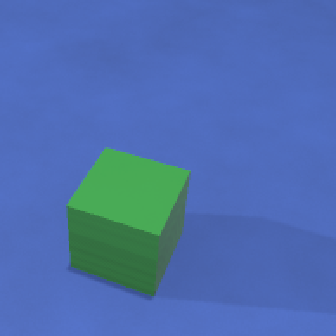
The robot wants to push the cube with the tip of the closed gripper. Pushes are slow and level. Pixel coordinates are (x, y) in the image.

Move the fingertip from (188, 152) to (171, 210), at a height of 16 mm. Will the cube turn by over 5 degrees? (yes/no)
yes

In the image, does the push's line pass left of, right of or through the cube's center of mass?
Right of it

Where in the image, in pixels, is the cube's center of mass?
(129, 220)
